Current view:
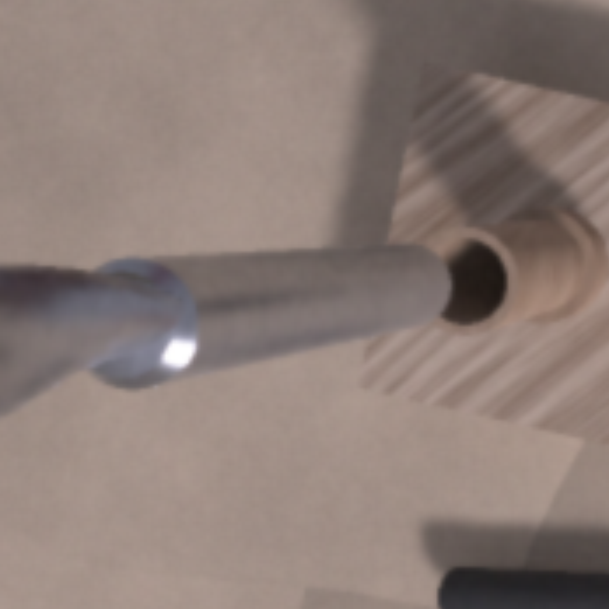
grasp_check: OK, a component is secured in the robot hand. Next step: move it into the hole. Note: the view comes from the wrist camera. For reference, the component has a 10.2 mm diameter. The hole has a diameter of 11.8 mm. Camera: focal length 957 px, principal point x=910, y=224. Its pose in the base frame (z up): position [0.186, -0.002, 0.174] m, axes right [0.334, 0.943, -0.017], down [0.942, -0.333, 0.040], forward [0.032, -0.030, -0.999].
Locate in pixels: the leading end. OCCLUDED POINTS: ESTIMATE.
x=412, y=285
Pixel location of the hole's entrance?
x=464, y=281
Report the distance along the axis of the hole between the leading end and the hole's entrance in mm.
13.0 mm
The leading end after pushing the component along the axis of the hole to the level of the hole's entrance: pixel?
x=464, y=275
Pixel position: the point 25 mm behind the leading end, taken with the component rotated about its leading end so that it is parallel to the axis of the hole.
x=271, y=312
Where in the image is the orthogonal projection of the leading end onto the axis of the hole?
x=412, y=292
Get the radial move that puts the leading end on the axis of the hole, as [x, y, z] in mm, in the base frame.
[0.8, -0.3, 0.0]
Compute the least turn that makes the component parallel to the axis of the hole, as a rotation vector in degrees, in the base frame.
[2, 1, 0]
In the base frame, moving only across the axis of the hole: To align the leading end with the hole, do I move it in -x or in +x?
+x
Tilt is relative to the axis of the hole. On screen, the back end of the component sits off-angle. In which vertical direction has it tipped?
Up
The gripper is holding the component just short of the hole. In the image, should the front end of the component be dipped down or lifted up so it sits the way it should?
up
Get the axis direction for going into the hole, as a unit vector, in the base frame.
[0.00, 0.00, -1.00]
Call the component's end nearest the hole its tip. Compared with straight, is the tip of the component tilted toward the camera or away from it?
The tip is tilted 2° away from the camera.
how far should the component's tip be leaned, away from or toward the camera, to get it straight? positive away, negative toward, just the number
-2°
